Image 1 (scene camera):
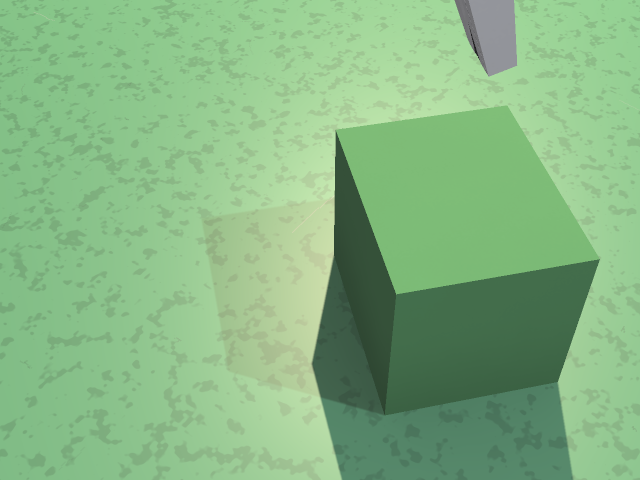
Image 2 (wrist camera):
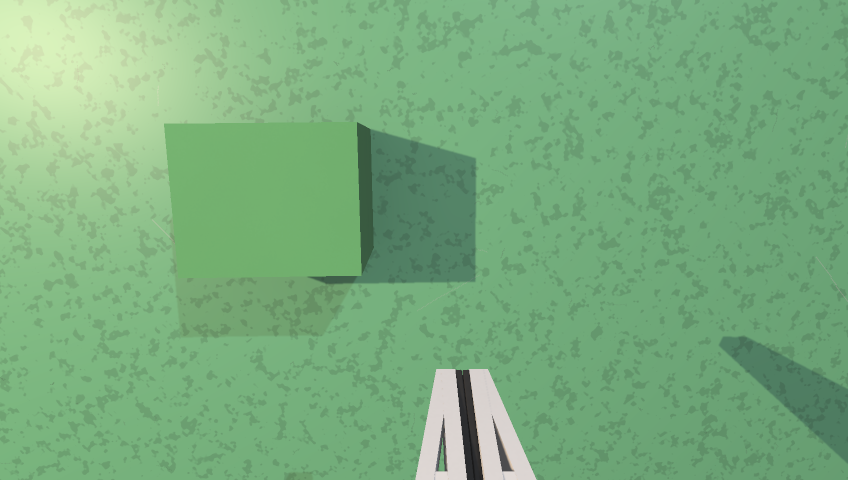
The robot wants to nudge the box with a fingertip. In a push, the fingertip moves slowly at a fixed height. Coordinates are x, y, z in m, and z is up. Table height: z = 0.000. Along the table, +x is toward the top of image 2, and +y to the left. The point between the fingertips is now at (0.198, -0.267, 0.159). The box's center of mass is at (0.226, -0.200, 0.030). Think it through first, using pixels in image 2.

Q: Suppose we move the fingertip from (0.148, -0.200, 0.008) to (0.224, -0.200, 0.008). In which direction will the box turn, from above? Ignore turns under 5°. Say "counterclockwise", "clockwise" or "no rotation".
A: Center of mass: (285, 195)
Path: (304, 343) to (296, 194)
The line of the push goes through the center of mass.
That leaves almost no lever to turn it.
Answer: no rotation
